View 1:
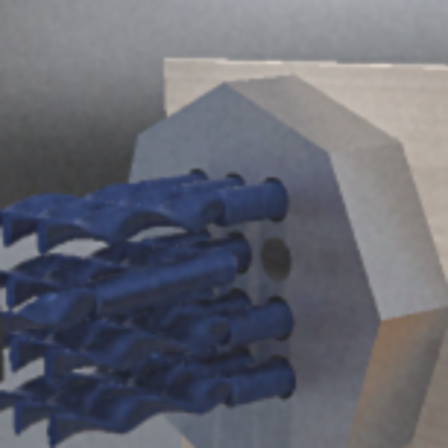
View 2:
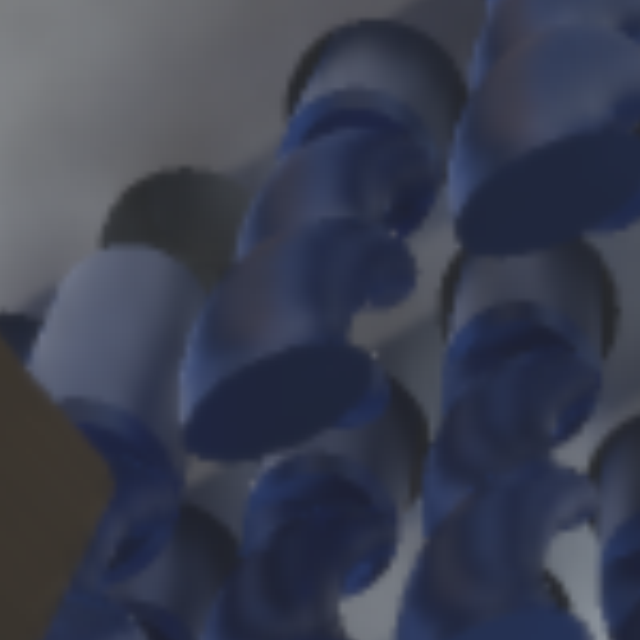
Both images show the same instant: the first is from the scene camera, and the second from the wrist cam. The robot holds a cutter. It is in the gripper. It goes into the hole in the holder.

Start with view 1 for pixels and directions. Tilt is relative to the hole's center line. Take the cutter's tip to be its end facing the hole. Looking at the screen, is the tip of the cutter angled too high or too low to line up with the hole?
Too high
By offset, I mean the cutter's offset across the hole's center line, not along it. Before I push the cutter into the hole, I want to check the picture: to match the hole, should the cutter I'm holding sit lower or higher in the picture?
lower
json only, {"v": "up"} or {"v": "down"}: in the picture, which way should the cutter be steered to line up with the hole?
{"v": "down"}
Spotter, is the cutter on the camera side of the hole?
Yes
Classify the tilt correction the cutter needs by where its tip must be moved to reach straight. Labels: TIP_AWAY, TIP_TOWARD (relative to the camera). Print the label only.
TIP_AWAY
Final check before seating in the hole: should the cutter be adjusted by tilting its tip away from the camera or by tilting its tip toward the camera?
It should be adjusted by tilting its tip 2° away from the camera.
